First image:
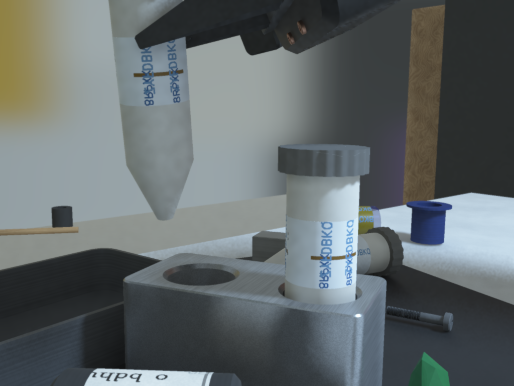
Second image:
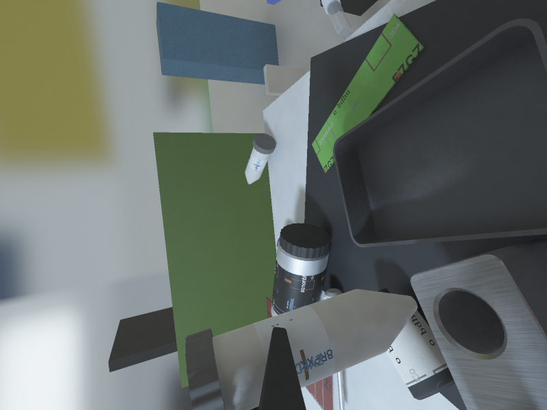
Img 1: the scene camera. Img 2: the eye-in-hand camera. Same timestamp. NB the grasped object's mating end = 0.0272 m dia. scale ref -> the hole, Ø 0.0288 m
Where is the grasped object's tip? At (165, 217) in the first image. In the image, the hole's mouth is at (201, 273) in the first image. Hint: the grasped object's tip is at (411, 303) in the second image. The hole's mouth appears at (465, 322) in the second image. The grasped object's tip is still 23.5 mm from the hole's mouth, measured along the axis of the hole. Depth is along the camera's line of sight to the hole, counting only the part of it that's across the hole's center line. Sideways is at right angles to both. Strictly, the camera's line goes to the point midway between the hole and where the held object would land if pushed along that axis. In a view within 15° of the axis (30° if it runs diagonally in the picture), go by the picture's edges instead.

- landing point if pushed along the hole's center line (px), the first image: (166, 271)
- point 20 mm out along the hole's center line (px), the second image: (438, 335)
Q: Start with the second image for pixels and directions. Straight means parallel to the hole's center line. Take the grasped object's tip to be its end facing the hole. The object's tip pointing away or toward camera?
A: toward
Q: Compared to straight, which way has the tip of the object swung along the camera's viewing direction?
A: Toward the camera
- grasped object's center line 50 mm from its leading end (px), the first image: (154, 98)
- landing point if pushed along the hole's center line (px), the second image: (443, 291)
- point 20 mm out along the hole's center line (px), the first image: (201, 227)
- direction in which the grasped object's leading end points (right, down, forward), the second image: [0.94, -0.20, 0.27]
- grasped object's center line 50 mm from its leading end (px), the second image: (316, 339)
